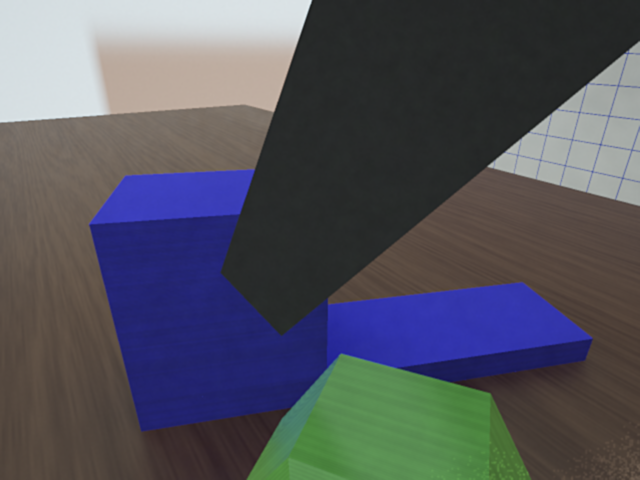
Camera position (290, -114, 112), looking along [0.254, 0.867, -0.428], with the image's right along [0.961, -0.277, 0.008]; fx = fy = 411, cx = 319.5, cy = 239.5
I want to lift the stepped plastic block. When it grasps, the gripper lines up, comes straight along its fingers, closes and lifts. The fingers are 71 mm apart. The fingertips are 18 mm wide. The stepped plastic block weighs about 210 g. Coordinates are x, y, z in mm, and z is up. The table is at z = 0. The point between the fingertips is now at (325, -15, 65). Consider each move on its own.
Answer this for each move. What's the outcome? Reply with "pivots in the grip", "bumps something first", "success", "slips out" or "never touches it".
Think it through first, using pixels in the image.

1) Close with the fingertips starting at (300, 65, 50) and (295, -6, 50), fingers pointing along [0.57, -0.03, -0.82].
Open fingertips: (229, 198) and (235, 277)
Their height above the table: 50 mm
Way in: a finger hits the stepped plastic block at (124, 218).
Answer: bumps something first

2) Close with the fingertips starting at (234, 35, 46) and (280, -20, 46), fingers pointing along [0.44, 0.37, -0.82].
Open fingertips: (46, 254) and (181, 325)
Their height above the table: 46 mm
Way in: clear.
The fingers overlap it by 24 mm from their tips.
They meet a corner or a slope.
That's too steep for friction to hold.
Answer: slips out

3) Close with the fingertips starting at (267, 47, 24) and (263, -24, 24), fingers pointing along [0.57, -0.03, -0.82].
Open fingertips: (159, 278) and (125, 413)
Their height above the table: 24 mm
Way in: clear.
The fingers overlap it by 17 mm from their tips.
Width at the pads: 41 mm
Once gripped, the pads press on it head-on.
Weight: about 210 g
Center of mass: (278, 300)
The pads can hold that.
Answer: success

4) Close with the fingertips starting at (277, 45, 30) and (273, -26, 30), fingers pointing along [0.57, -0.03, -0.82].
Open fingertips: (182, 263) and (161, 392)
Their height above the table: 30 mm
Way in: clear.
The fingers overlap it by 34 mm from their tips.
Width at the pads: 41 mm
Once gripped, the pads press on it head-on.
Weight: about 210 g
Center of mass: (278, 300)
The pads can hold that.
Answer: success

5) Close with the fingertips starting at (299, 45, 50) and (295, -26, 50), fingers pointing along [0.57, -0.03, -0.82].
Open fingertips: (232, 212) and (241, 313)
Their height above the table: 50 mm
Way in: clear.
The fingers overlap it by 33 mm from their tips.
Width at the pads: 42 mm
Once gripped, the pads press on it head-on.
Weight: about 210 g
Center of mass: (278, 300)
The pads can hold that.
Answer: success

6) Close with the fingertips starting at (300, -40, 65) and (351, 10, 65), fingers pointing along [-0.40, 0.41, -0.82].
Open fingertips: (267, 290) and (388, 195)
Their height above the table: 65 mm
Way in: clear.
The fingers overlap it by 3 mm from their tips.
They meet a corner or a slope.
That's too steep for friction to hold.
Answer: slips out
